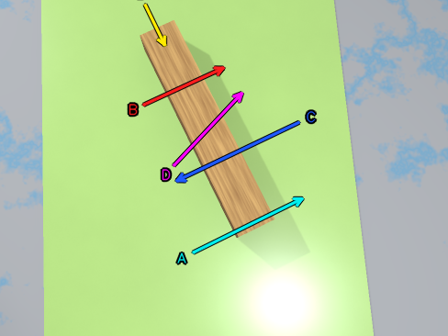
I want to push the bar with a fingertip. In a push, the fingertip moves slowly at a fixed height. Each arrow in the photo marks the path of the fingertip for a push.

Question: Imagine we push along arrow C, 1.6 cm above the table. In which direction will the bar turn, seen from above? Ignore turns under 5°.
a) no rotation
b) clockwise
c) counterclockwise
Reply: b
